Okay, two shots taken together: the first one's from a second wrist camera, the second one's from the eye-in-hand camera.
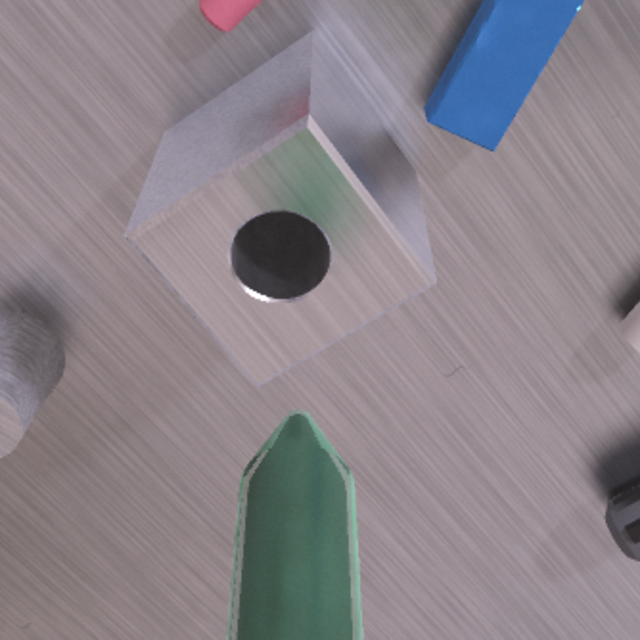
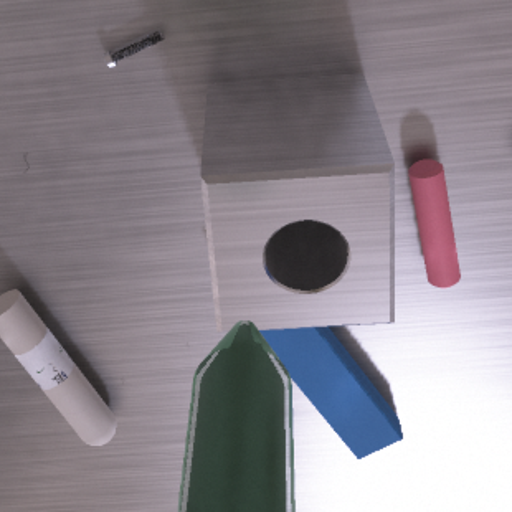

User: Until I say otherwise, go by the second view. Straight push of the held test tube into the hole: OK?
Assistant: Not yet. Tilt the held test tube's back end 2 deg right, pivoting on its tip. Move the held test tube 14 mm right and 5 mm away from the camera. Then guide it straight in.
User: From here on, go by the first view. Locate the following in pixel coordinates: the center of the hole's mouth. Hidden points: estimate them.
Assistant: (280, 257)
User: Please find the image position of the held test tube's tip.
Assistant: (298, 419)
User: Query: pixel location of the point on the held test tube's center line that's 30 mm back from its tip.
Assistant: (296, 553)
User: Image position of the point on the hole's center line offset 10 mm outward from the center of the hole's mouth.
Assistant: (278, 283)
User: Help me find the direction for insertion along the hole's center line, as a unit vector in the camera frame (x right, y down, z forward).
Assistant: [0.03, -0.42, 0.91]
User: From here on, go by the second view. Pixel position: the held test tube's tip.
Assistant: (245, 329)
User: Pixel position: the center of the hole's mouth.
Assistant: (306, 257)
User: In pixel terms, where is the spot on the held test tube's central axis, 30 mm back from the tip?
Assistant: (239, 440)
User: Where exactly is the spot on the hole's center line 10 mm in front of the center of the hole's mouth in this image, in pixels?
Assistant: (309, 282)
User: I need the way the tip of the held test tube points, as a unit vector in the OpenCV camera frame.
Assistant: [0.06, -0.42, 0.90]
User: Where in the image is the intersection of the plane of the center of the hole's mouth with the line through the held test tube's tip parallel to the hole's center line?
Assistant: (244, 243)
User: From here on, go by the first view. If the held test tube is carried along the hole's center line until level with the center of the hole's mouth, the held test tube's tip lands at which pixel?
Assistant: (302, 321)
